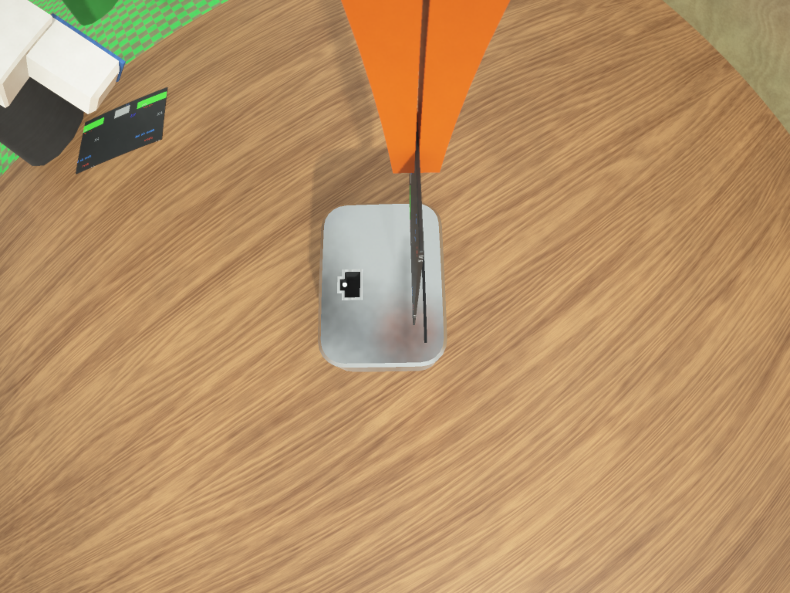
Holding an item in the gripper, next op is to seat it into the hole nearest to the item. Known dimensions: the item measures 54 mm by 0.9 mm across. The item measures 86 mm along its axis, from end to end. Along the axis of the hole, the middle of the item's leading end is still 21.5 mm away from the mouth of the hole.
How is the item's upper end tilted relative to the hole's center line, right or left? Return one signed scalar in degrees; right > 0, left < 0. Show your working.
Lower end at (412, 259)
50 mm back along its center line: (414, 205)
If it were straight, that would be at (414, 205)
The difference has a component of 0.3 px left
At about 3.41 px/mm, that's 0.3 / 3.41 = 0.1 mm
Its upper end leans asin(0.1 / 50) = 0° that way
Answer: 0
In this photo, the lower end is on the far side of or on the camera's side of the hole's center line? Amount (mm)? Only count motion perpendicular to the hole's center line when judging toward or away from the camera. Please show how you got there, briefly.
Lower end at (412, 259), hole at (423, 283)
Gap along the axis ≈ 21.5 mm
Pushed straight in, it lands at (411, 274)
Its miss has a component of 7.6 px away from the camera
Scale that way ≈ 2.12 px/mm
Offset = 7.6 / 2.12 = 3.6 mm
Answer: 3.6 mm to the far side
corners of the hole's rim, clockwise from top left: (420, 229), (423, 229), (427, 340), (424, 340)
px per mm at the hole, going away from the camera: 2.1
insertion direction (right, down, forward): [0.02, 0.23, 0.97]
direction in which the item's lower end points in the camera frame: [0.03, 0.23, 0.97]
